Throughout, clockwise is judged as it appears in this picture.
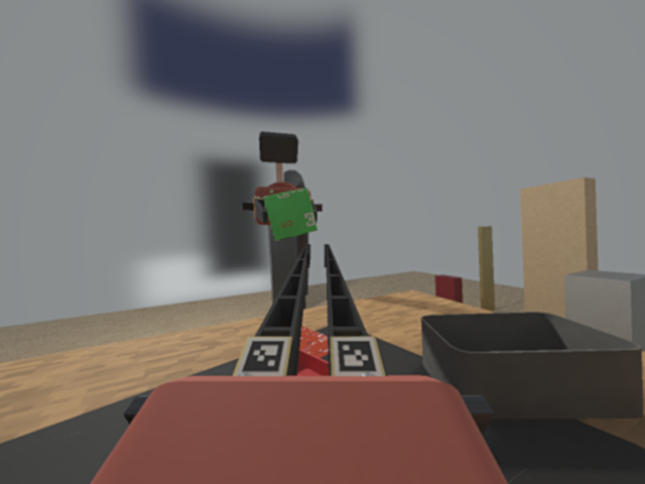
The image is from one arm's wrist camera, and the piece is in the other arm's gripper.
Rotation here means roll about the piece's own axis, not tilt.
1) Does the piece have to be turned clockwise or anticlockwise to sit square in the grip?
Clockwise
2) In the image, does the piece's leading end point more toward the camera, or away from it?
Toward
